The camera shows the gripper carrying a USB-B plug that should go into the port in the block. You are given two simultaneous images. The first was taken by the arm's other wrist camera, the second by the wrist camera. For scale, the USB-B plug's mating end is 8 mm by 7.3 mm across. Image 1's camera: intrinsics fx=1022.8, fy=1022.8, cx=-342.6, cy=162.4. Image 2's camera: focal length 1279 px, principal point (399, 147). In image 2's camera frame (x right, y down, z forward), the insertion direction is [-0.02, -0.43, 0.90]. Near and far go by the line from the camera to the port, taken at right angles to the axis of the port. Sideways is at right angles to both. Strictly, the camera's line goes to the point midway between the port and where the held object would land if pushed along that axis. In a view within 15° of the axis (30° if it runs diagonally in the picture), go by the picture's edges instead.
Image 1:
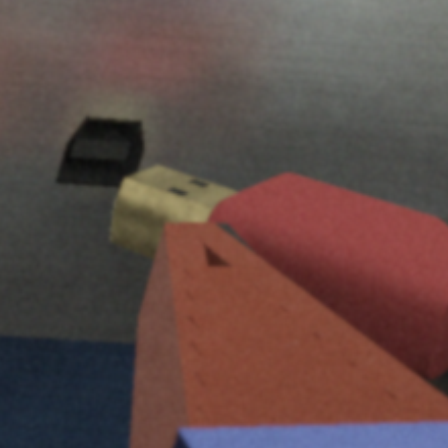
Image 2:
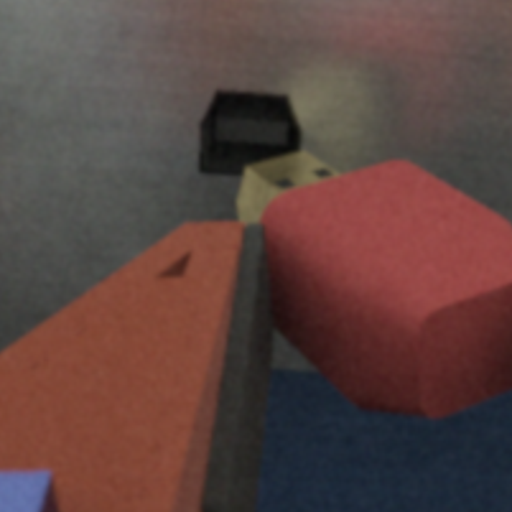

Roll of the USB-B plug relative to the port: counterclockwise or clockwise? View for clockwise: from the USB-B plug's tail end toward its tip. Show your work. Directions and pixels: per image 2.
Across its tip, its midline runs from (236, 207) to (318, 184)
Matched to the port, that would run from (236, 202) to (318, 189)
So it's rolled about 7° counterclockwise
So: Counterclockwise

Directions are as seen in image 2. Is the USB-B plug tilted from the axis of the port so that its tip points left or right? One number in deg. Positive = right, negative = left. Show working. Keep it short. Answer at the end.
Tip at (278, 195)
30 mm back along its center line: (466, 338)
If it were straight, that would be at (250, 404)
The difference has a component of 204.9 px right
At about 14.59 px/mm, that's 204.9 / 14.59 = 14.0 mm
Its tail end leans asin(14.0 / 30) = 28° that way, so its tip points left
So: -28

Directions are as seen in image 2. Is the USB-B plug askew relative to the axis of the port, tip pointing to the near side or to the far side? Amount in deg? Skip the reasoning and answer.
Far side, 11°

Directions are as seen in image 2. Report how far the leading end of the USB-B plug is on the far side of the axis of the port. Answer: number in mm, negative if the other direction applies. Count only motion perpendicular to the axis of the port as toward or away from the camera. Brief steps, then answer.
Image 2: tip at (278, 195), port at (250, 134)
Image 1: tip at (135, 201), port at (103, 152)
Let g be the gap along the axis, d the offset away from image 2's camera, and s the offset to the right in image 2
s ≈ 3.3 mm
In image 2 it looks 4.8 mm out along the axis: 0.43 g + 0.9 d - 0.03 s = 4.8
In image 1 it looks -1.2 mm across the axis (right is positive): -0.85 d + 0.53 s = -1.2
Solving: g = 4.1 mm, d = 3.5 mm
So: +3.5
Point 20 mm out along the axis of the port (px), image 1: (191, 242)
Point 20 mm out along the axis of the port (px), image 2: (229, 246)
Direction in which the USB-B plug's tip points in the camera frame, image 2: [-0.51, -0.30, 0.81]
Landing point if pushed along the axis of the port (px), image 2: (281, 174)
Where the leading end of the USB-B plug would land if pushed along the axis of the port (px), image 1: (119, 183)
